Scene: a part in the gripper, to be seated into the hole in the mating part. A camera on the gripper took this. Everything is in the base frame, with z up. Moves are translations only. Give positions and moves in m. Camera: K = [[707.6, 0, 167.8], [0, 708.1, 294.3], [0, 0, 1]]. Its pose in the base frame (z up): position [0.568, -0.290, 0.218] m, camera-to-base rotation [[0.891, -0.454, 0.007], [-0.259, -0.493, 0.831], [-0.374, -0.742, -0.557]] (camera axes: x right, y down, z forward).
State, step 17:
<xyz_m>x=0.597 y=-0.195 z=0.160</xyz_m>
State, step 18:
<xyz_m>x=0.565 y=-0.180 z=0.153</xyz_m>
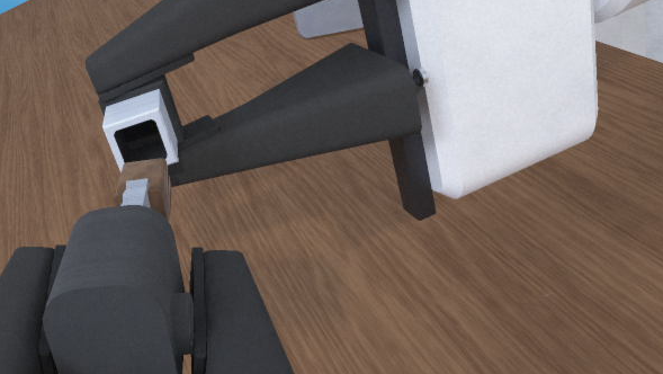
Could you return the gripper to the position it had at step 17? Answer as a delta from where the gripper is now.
x=0.032 y=-0.015 z=0.007
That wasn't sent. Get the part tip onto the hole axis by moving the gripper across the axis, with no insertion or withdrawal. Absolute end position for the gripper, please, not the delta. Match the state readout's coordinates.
x=0.565 y=-0.180 z=0.158
